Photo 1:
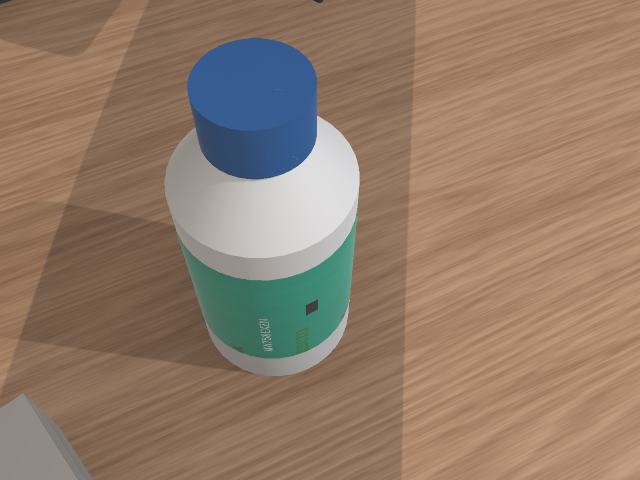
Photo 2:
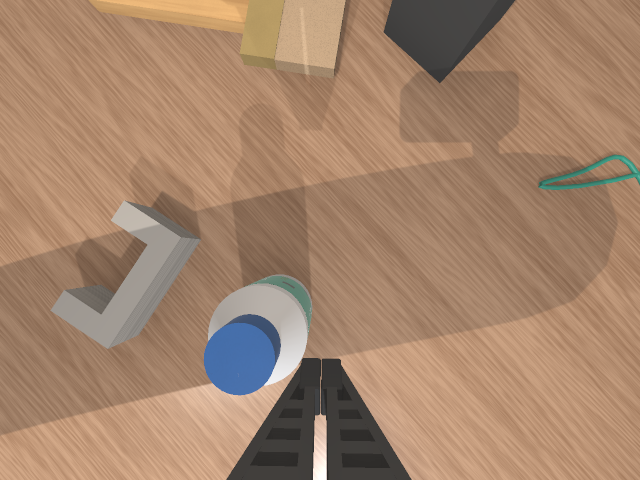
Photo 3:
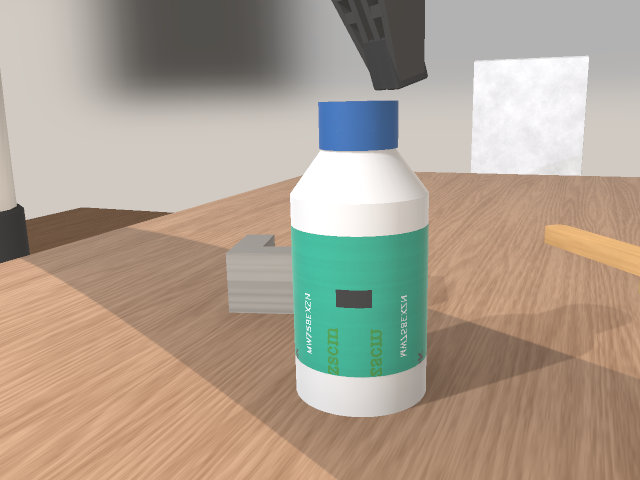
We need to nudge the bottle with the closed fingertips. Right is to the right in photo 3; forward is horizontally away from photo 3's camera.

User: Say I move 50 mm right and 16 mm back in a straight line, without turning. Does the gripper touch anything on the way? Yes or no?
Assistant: No
